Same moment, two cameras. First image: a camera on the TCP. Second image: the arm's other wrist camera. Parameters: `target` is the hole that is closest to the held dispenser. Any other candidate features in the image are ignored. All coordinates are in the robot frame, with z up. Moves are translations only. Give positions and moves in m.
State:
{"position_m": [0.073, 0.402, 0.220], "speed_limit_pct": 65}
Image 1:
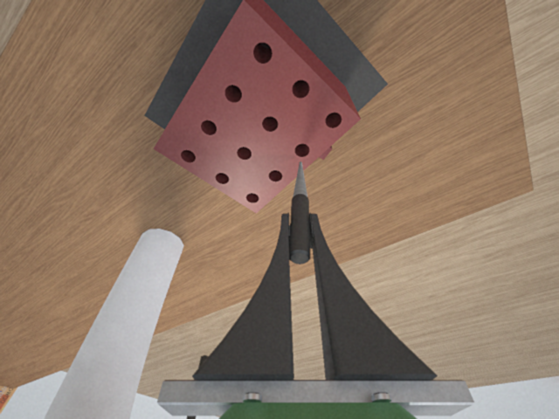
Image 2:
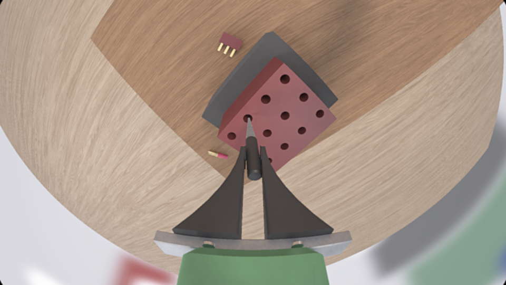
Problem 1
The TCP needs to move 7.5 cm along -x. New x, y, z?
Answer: [-0.002, 0.402, 0.220]

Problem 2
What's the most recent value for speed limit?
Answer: 65%
